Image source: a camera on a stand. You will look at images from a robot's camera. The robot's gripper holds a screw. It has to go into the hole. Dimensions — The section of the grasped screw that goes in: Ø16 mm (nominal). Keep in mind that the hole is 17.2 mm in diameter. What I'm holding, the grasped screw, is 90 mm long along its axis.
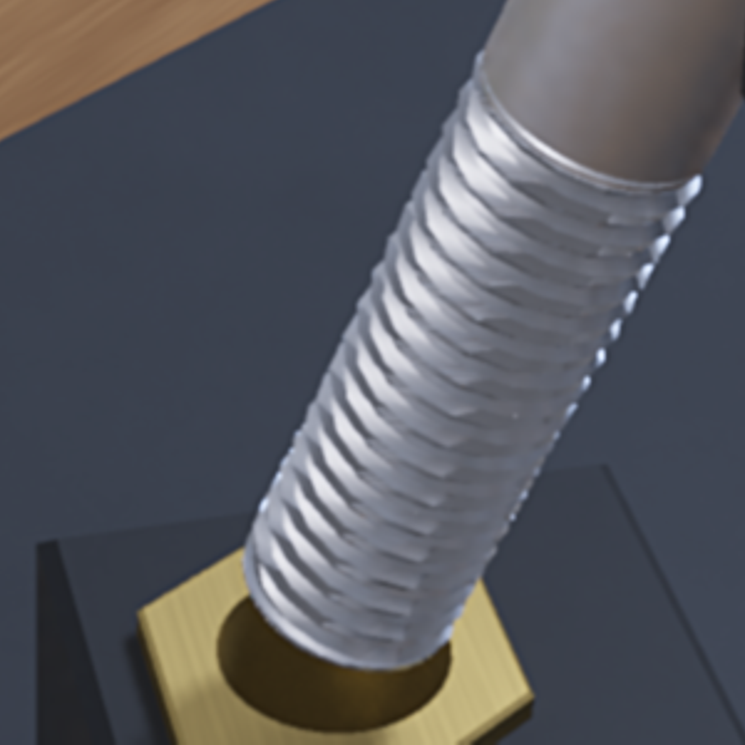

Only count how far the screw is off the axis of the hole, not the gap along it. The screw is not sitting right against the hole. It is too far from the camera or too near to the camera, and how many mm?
Too near to the camera, by 5 mm.
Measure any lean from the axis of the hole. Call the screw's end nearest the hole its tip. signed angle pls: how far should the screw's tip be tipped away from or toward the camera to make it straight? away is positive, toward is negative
-2.9°
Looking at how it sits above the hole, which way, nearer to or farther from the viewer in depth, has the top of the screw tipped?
Toward the viewer
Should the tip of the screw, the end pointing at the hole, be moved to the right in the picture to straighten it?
Yes
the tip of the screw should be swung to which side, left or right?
right
